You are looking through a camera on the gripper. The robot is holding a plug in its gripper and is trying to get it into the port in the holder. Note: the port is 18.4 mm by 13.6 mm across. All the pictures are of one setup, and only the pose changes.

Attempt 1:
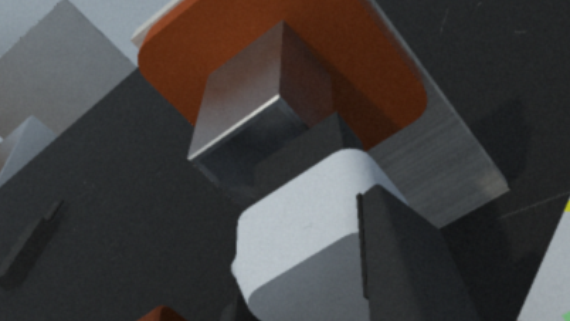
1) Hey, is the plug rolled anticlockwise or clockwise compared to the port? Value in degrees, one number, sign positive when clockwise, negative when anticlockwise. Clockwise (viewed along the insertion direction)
1.5

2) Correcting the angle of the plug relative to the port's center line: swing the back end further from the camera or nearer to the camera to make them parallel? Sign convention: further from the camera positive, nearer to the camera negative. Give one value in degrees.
1.5

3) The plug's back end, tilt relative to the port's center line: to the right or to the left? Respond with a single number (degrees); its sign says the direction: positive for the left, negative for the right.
-2.9
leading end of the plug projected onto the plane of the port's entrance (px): (316, 160)
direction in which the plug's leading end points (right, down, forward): [-0.07, -0.57, 0.82]
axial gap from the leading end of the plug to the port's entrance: 0.9 mm

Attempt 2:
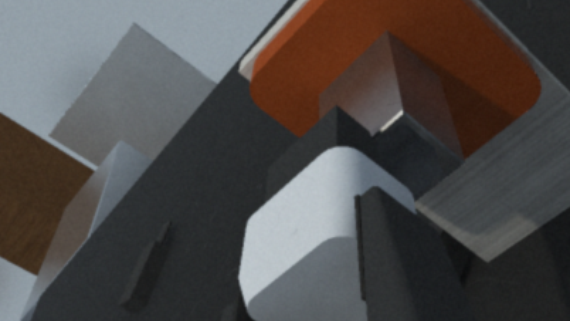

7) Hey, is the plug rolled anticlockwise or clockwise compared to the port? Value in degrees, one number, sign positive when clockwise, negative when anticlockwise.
0.0

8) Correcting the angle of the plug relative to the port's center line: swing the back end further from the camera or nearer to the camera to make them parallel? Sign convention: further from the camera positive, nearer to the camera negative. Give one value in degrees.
-0.6

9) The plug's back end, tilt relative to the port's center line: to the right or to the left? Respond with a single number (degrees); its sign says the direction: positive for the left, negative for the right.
0.8

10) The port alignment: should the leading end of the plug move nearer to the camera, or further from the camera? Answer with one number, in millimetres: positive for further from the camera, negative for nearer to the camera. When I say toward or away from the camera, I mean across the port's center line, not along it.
5.3
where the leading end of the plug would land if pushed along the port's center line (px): (328, 155)
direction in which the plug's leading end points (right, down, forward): [0.02, -0.61, 0.79]
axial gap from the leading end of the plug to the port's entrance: 0.3 mm

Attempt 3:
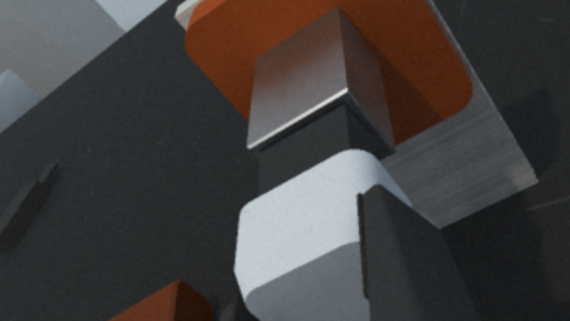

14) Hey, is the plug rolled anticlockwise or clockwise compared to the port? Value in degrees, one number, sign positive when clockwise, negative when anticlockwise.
0.0

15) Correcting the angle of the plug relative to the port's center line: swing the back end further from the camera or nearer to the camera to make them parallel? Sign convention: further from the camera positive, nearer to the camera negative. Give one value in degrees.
-0.2

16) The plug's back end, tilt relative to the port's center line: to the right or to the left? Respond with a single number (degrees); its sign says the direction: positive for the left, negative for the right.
-0.2

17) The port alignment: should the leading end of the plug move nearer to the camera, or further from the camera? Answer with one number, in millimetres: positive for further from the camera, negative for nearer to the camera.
0.1
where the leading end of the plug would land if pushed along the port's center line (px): (322, 150)
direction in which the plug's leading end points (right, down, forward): [-0.02, -0.64, 0.77]
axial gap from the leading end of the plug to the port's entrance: 0.8 mm

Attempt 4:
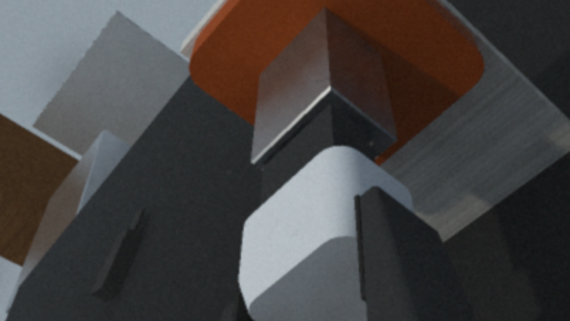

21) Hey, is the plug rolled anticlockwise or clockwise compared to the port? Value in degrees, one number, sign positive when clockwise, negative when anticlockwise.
0.0

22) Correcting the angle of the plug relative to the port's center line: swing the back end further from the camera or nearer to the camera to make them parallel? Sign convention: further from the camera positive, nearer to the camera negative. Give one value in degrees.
0.0

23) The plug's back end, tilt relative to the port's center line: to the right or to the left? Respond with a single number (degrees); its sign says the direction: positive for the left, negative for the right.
-0.2

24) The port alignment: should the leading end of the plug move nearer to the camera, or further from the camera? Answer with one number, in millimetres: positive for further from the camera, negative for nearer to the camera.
0.1
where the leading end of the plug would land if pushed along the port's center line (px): (323, 151)
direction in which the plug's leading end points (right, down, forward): [-0.02, -0.62, 0.79]
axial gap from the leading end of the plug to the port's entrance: 1.2 mm

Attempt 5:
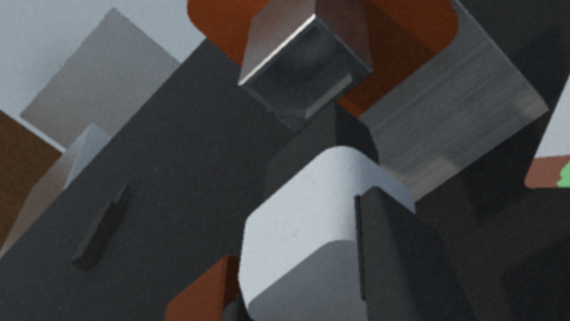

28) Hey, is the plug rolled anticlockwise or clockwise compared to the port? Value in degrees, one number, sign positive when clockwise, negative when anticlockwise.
-3.9

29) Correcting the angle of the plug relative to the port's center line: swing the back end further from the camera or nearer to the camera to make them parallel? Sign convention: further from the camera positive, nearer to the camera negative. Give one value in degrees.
-2.8

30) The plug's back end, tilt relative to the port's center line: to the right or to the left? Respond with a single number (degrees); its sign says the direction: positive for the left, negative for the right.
0.1

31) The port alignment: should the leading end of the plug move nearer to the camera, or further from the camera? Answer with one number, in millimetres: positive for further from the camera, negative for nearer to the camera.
-4.2
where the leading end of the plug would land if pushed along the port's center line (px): (326, 97)
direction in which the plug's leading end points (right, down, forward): [0.01, -0.64, 0.77]
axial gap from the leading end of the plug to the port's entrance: 19.6 mm
